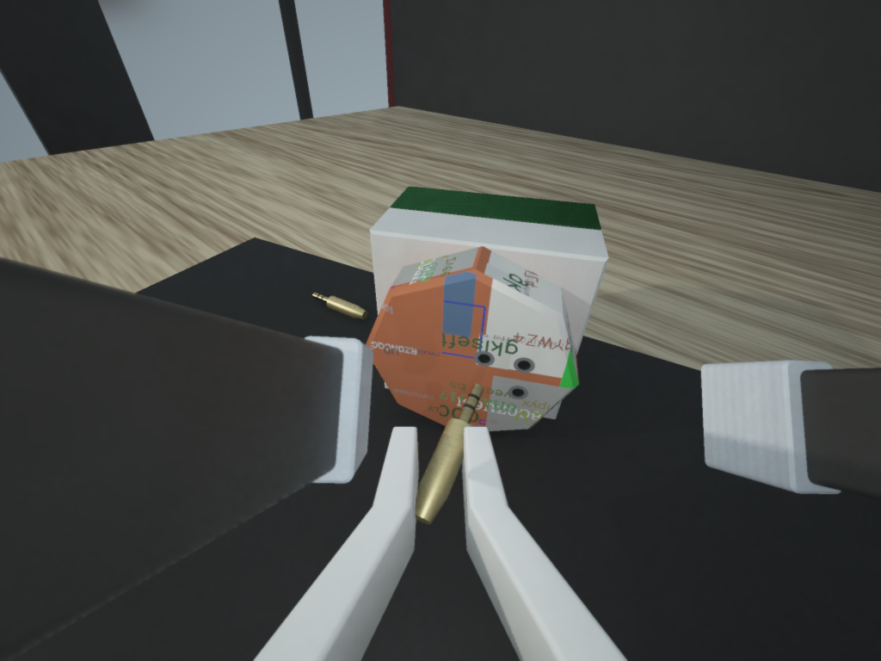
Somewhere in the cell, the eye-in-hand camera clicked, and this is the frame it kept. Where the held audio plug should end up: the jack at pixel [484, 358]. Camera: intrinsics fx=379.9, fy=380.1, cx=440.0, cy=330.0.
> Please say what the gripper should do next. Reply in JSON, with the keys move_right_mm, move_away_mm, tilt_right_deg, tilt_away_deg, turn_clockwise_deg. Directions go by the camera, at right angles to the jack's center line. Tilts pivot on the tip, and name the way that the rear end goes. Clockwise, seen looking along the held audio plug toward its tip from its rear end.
{"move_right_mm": 0.0, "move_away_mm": 5.1, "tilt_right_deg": 11, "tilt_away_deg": -13, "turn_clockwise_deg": 0}
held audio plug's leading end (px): (478,385)
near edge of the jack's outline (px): (485,354)
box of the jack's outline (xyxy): [478, 353, 490, 363]
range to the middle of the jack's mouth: 13.0 cm
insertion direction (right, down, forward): [0.22, -0.60, 0.77]
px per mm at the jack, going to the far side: 2.2
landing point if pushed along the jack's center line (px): (486,347)
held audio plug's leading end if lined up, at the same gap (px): (476,397)
